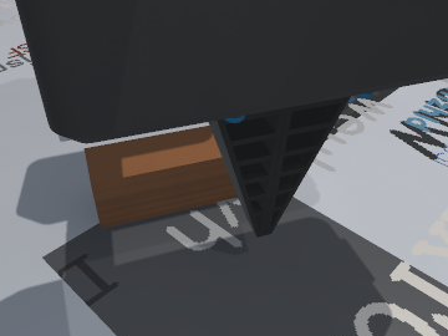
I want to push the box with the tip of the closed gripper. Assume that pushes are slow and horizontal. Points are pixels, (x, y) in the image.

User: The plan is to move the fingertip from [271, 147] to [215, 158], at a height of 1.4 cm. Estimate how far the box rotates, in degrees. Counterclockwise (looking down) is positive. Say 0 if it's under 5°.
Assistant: 0
